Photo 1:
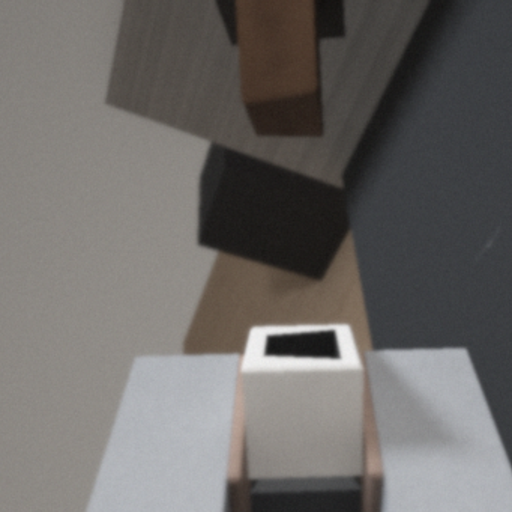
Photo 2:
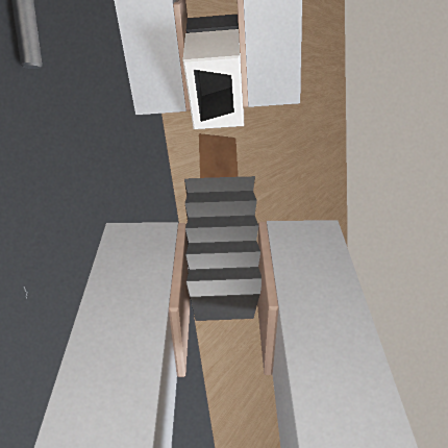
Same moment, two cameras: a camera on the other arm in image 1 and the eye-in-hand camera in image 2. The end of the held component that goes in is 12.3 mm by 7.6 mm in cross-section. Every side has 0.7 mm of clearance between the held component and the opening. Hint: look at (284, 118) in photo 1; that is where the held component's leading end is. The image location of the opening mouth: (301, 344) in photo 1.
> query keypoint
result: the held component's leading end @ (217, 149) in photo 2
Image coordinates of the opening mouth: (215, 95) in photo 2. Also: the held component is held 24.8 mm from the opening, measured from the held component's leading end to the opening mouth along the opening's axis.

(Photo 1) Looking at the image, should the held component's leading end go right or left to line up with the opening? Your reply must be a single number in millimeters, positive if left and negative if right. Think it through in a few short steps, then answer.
Tip at (284, 118), opening at (301, 344)
Gap along the axis ≈ 24.8 mm
Pushed straight in, it lands at (292, 348)
Its miss has a component of 9.3 px left
Scale that way ≈ 8.25 px/mm
Offset = 9.3 / 8.25 = 1.1 mm
Final answer: -1.1

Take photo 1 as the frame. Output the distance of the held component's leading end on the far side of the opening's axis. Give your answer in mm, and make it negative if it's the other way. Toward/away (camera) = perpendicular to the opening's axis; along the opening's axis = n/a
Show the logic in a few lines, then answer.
Photo 1: tip at (284, 118), opening at (301, 344)
Photo 2: tip at (217, 149), opening at (215, 95)
Let g be the gap along the axis, d the offset away from photo 1's camera, and s the offset to the right in photo 1
s ≈ -1.1 mm
In photo 1 it looks 23.4 mm out along the axis: 0.96 g + 0.27 d = 23.4
In photo 2 it looks 10.7 mm out along the axis: 0.5 g + 0.86 d + 0.11 s = 10.7
Solving: g = 24.9 mm, d = -1.9 mm
Final answer: -1.9

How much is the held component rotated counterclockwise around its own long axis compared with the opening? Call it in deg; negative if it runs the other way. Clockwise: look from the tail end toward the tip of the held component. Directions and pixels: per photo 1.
-5

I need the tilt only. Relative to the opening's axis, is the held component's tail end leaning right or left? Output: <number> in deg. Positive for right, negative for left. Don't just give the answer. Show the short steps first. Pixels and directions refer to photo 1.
Tip at (284, 118)
10 mm back along its center line: (279, 19)
If it were straight, that would be at (280, 6)
The difference has a component of 1.6 px left
At about 9.86 px/mm, that's 1.6 / 9.86 = 0.2 mm
Its tail end leans asin(0.2 / 10) = 1° that way, so its tip points right
Final answer: -1

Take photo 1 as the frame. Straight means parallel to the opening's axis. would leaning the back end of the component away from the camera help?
no

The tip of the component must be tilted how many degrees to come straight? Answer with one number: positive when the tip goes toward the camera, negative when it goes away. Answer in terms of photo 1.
-20°

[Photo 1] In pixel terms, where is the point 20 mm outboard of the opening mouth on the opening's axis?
(296, 167)

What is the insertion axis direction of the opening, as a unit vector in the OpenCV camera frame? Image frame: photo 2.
[0.00, -0.81, 0.58]

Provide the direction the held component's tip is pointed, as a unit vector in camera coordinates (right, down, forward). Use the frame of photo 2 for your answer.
[-0.05, -0.96, 0.28]

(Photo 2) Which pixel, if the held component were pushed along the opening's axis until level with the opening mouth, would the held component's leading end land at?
(218, 87)

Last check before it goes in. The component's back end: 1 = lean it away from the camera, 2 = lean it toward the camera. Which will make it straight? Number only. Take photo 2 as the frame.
2

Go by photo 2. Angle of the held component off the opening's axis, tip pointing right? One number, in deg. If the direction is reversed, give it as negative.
-3

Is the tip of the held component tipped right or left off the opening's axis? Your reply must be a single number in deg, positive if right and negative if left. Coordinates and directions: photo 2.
-3
